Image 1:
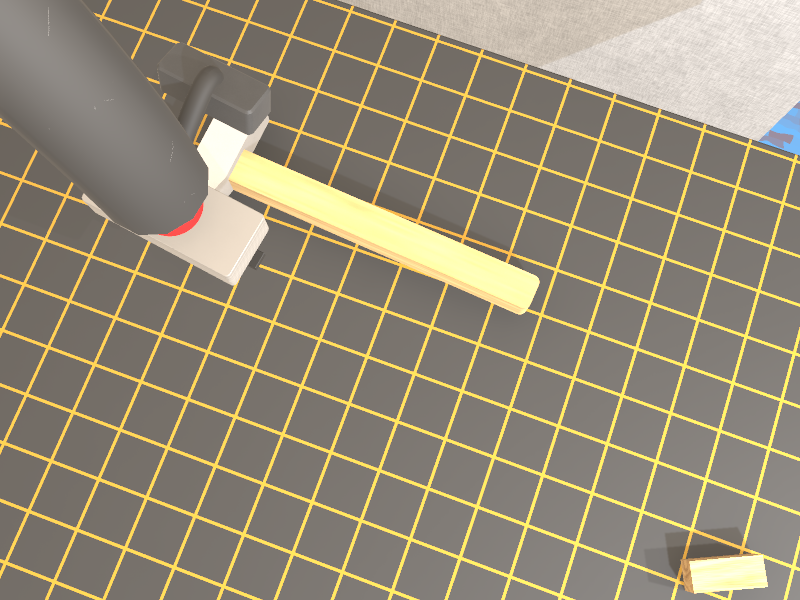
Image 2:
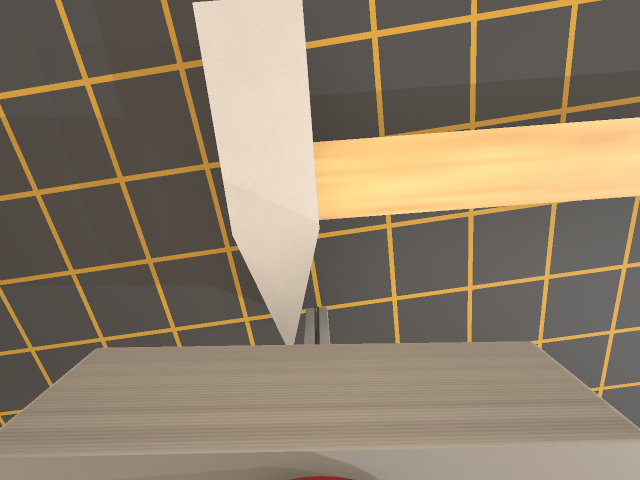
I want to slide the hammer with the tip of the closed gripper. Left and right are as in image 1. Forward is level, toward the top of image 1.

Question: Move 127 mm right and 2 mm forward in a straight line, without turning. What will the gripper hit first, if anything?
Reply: The hammer
